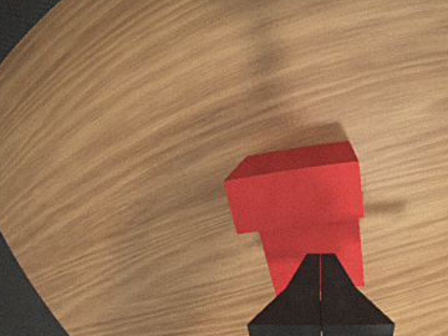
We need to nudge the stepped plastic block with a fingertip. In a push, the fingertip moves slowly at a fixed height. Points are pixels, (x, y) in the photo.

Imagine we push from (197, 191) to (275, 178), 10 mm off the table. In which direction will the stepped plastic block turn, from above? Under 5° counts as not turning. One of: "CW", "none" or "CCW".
CW
